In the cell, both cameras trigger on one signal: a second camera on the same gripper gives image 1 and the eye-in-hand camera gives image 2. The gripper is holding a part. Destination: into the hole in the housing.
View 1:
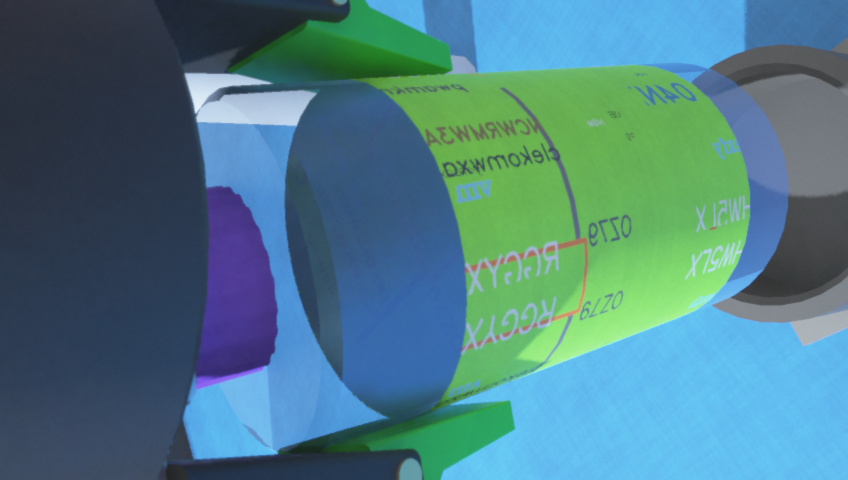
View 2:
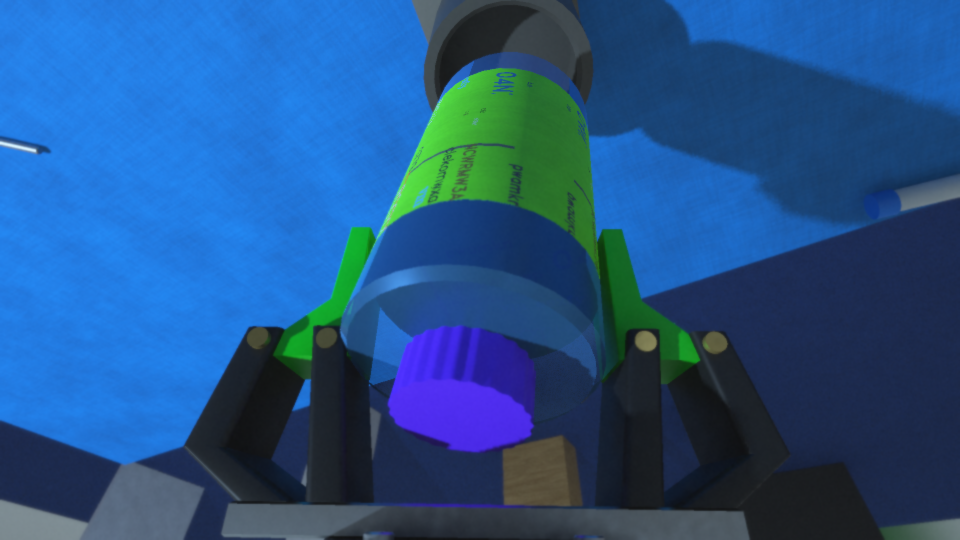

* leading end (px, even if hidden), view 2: (510, 128)
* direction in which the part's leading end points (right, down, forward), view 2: [0.13, -0.69, 0.71]
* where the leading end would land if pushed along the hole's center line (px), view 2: (507, 85)
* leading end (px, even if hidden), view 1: (673, 186)
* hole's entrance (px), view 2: (507, 82)
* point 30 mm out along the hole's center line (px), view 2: (509, 115)
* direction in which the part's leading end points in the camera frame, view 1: [0.81, -0.17, 0.56]
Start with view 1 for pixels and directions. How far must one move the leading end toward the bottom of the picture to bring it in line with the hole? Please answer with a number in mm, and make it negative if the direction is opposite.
0.2
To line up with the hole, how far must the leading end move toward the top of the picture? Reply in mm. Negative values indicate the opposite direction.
-0.2
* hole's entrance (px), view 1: (758, 186)
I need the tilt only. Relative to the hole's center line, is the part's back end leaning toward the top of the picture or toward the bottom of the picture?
down
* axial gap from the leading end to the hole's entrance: 38.5 mm
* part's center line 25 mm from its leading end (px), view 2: (504, 163)
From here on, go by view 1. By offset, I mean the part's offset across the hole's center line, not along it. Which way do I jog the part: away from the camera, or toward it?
away
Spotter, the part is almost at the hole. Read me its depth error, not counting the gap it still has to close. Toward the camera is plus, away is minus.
+1.1 mm
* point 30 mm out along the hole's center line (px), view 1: (690, 187)
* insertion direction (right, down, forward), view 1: [0.82, -0.06, 0.57]
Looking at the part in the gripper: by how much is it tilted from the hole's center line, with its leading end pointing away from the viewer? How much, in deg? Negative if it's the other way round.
0
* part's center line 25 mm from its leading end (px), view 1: (602, 201)
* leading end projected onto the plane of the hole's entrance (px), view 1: (762, 185)
